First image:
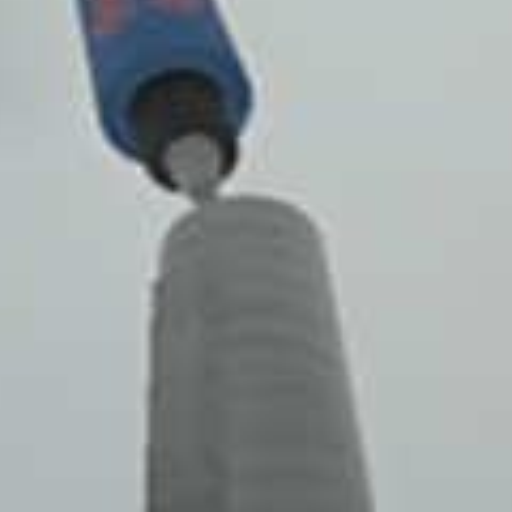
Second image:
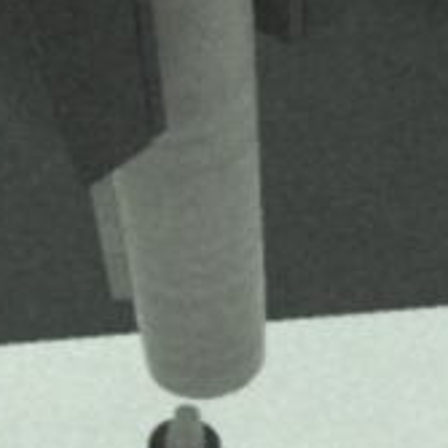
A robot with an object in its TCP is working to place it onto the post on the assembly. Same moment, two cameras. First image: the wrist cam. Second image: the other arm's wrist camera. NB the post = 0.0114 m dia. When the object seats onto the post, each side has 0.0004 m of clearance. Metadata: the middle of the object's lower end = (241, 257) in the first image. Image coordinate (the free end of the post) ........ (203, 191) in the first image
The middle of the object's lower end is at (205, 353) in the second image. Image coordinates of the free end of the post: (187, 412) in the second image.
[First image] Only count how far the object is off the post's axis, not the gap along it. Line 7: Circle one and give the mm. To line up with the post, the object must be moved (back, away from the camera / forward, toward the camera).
Forward, toward the camera, 1.0 mm

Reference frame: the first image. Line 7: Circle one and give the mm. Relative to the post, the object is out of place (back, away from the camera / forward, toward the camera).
Back, away from the camera, 1.0 mm

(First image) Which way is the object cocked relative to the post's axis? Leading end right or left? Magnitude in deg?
8° right

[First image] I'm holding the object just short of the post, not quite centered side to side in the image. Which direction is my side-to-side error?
Rightward.

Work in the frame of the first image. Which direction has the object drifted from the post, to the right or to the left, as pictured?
It has drifted to the right.

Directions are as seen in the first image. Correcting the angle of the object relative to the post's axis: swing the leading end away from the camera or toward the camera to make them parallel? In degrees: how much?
4° toward

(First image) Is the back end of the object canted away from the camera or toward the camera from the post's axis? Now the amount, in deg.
4° toward
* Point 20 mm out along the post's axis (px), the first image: (245, 317)
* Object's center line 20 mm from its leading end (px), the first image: (253, 399)
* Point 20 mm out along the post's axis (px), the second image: (197, 302)
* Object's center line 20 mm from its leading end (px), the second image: (192, 239)
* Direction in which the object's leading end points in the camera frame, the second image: [0.17, 0.59, 0.79]
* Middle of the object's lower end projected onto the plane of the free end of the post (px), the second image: (199, 409)
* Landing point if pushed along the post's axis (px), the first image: (219, 194)
